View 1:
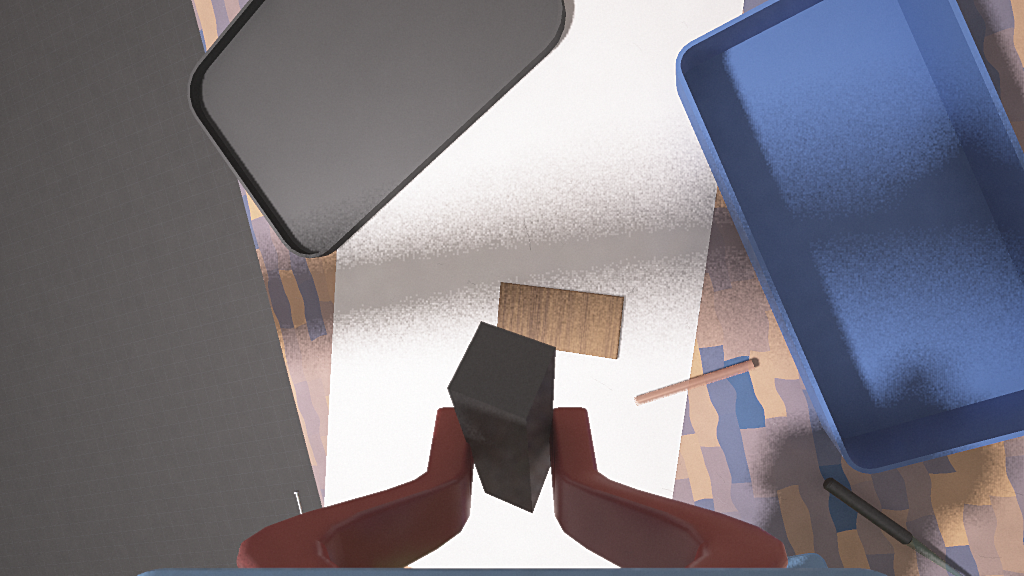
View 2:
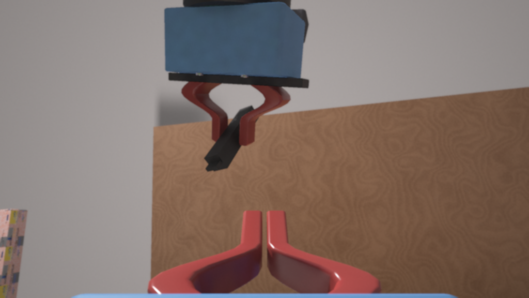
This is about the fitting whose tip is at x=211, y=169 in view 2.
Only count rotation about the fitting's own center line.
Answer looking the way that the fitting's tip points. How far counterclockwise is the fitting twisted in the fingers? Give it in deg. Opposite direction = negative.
-23
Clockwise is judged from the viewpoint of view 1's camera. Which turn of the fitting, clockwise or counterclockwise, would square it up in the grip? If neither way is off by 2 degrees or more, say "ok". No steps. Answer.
counterclockwise
